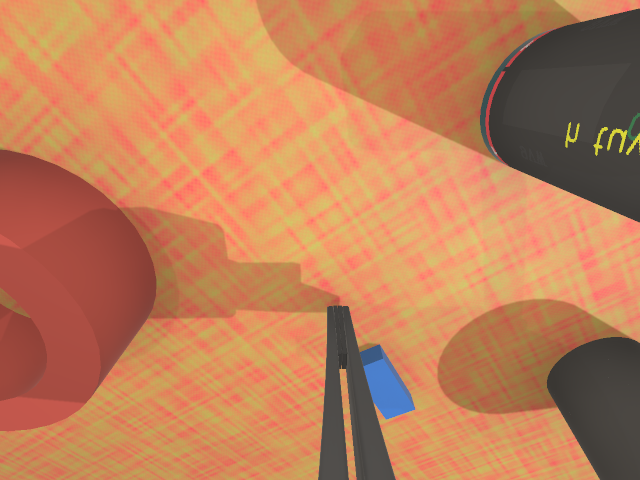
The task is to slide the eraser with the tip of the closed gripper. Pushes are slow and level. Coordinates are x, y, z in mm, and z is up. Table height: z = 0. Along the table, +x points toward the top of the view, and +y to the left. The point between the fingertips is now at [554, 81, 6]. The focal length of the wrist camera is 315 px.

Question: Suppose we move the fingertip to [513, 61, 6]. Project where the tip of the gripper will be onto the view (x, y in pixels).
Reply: [370, 367]

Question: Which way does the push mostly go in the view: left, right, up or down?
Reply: down

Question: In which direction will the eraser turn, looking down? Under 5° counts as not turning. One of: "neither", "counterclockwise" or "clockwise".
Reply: neither
